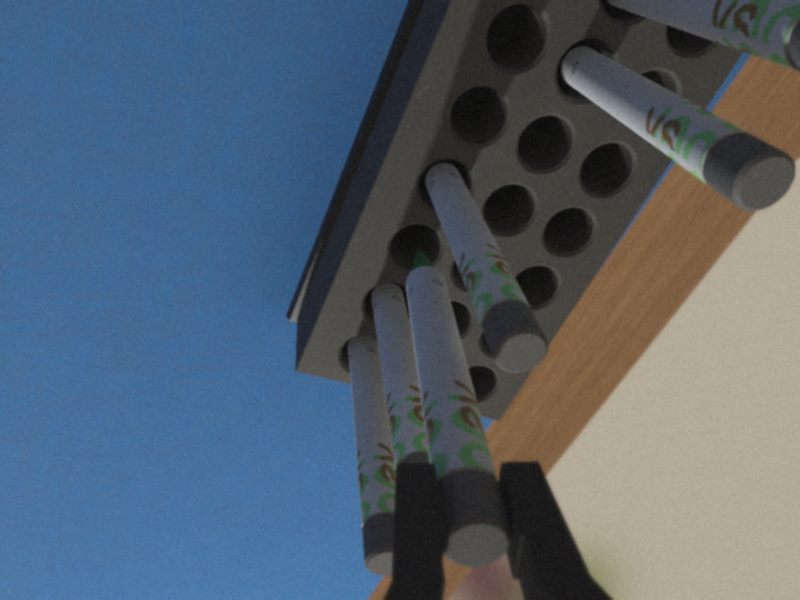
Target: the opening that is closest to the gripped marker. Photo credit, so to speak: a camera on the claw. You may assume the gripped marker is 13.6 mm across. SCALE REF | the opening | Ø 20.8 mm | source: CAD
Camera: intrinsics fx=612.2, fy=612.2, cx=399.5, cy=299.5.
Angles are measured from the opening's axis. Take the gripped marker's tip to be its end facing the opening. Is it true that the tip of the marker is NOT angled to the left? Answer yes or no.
yes

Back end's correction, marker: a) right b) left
a

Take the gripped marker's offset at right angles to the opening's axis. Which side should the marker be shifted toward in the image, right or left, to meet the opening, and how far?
Left, 1.1 mm

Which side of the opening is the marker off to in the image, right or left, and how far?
Right, 1.1 mm

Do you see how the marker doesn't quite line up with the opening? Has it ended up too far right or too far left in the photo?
It's ended up too far right.

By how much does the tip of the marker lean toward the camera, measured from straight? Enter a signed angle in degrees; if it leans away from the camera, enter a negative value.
-6°

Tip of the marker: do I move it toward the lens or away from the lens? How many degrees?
Toward the lens, 6°

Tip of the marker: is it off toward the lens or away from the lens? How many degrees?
Away from the lens, 6°

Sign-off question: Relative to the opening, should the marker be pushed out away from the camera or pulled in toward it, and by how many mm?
Out away from the camera, 3.5 mm

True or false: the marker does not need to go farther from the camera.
False
